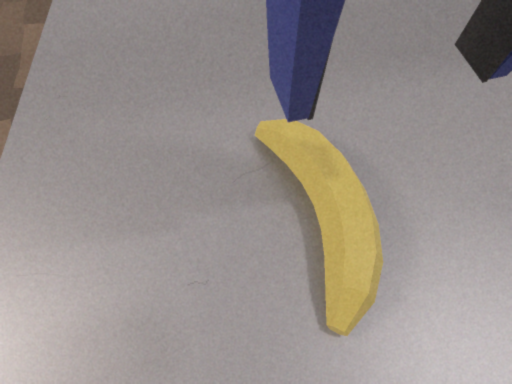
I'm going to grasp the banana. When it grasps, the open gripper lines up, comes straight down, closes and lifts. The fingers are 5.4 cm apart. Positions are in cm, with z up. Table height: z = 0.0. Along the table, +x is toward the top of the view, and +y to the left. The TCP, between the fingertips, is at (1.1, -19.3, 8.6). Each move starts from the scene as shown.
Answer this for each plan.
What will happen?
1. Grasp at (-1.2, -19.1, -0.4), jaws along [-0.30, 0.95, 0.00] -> A finger hits the table on the way in.
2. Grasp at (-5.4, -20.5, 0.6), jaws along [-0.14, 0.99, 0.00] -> A finger catches its edge, and pushes it aside.
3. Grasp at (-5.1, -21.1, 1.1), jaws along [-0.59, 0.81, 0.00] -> The fingers miss it, and close on air.
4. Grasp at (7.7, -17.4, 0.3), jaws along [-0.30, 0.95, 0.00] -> The fingers miss it, and close on air.
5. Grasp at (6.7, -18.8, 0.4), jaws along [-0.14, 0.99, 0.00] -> A finger hits the banana on the way in.
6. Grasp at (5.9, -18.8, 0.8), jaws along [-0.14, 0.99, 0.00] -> A finger hits the banana on the way in.
